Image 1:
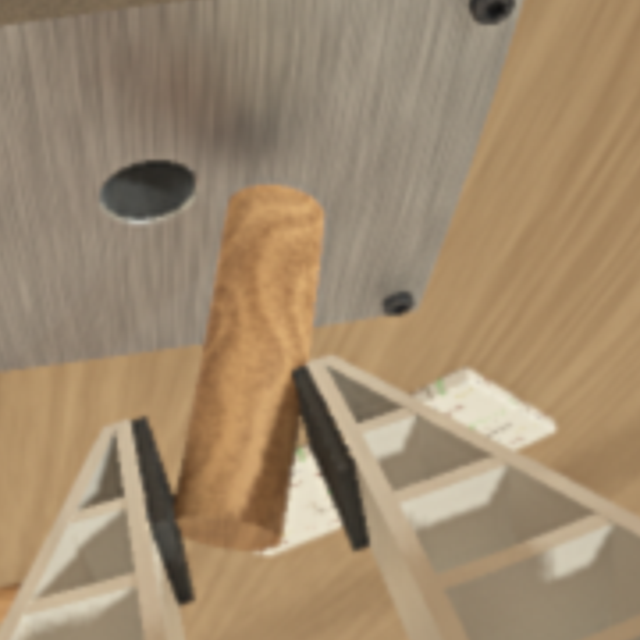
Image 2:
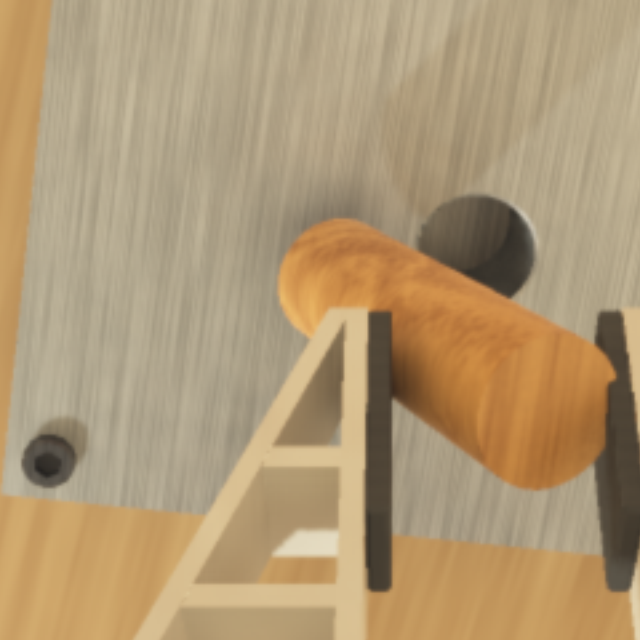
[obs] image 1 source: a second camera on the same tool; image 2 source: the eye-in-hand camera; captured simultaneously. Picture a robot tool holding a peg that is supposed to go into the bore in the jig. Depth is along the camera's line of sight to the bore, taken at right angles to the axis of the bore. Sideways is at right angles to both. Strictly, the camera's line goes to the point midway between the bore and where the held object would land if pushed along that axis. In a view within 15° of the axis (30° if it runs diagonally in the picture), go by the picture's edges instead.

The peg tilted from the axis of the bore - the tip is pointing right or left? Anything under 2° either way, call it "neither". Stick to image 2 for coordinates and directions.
left
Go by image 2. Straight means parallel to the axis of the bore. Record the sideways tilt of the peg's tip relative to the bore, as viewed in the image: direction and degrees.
Left, 18°
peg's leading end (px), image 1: [275, 213]
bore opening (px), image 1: [149, 193]
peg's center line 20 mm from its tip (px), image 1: [258, 333]
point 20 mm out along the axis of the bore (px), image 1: [170, 301]
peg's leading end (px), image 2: [336, 279]
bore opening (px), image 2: [476, 254]
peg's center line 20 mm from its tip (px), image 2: [409, 325]
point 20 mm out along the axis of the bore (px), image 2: [502, 301]
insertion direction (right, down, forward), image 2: [-0.10, -0.25, 0.96]
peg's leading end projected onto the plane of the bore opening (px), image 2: [332, 259]
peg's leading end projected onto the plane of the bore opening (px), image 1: [261, 166]
